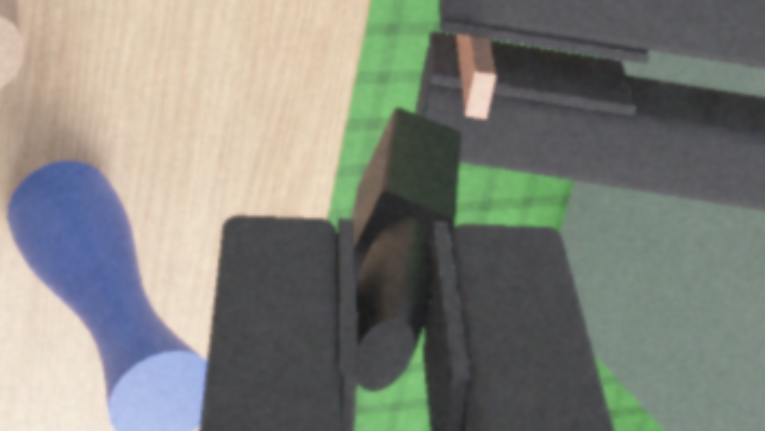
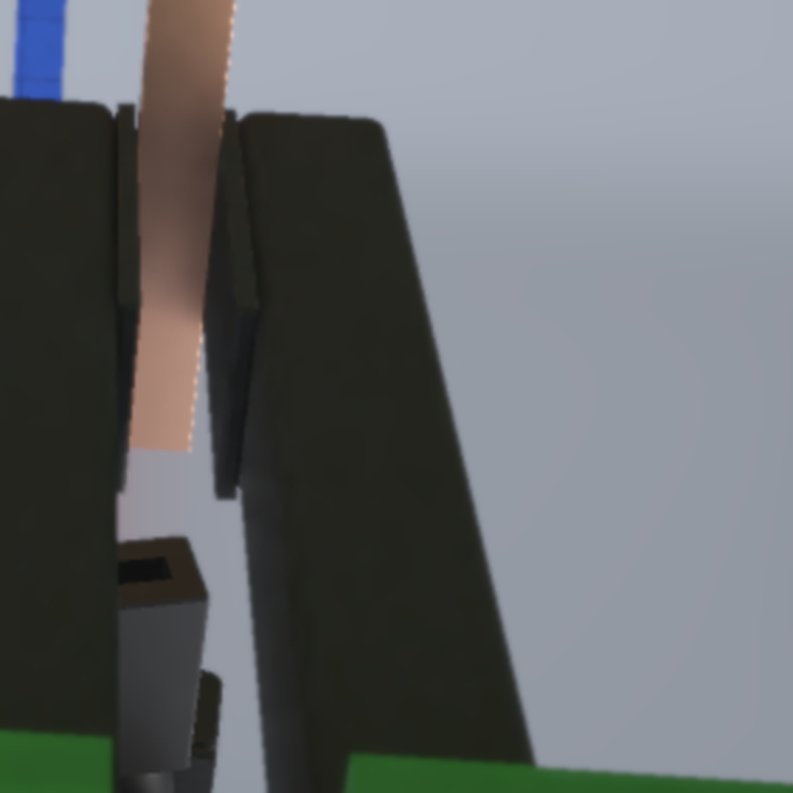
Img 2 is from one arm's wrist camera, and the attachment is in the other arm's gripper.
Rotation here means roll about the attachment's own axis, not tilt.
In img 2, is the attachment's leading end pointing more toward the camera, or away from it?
toward
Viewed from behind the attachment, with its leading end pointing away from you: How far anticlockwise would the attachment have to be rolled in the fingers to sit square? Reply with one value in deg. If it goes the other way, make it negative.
19
